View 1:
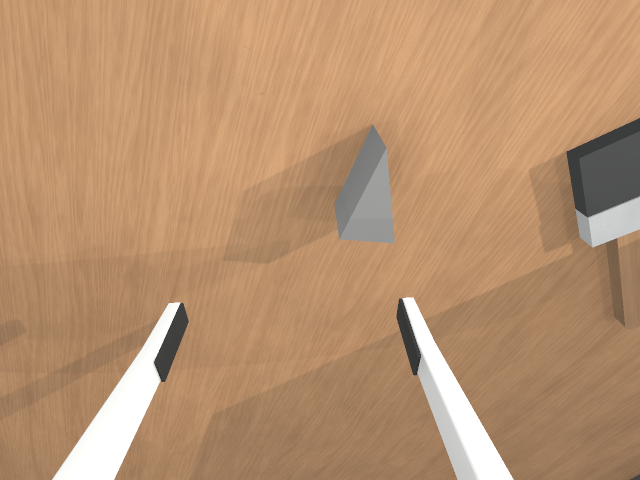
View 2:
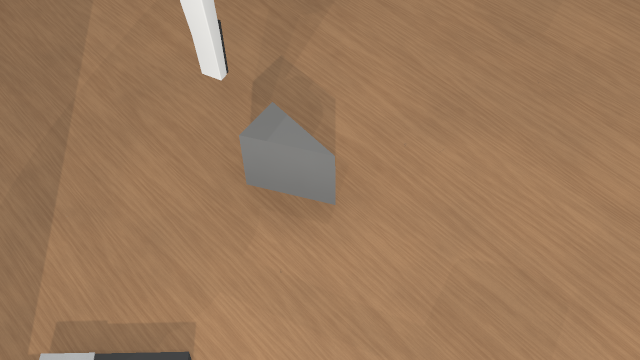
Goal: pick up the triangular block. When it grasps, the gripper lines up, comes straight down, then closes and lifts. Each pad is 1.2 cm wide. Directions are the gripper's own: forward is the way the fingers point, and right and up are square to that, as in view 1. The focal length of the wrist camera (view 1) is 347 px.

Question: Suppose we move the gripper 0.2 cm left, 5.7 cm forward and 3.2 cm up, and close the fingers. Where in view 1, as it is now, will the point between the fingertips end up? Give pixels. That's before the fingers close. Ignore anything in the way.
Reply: (290, 196)

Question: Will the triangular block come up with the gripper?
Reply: No

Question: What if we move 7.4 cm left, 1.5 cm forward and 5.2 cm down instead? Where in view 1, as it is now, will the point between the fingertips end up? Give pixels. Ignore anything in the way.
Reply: (170, 358)

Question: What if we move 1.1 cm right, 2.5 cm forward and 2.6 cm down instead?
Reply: (315, 311)

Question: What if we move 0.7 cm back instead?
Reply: (292, 320)

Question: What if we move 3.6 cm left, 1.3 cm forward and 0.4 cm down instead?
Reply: (224, 297)

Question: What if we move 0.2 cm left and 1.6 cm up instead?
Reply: (287, 283)

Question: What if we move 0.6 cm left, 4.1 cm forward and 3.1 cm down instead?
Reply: (287, 298)

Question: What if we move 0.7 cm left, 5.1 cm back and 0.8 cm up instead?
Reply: (264, 400)

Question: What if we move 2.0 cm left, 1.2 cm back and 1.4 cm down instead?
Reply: (250, 351)
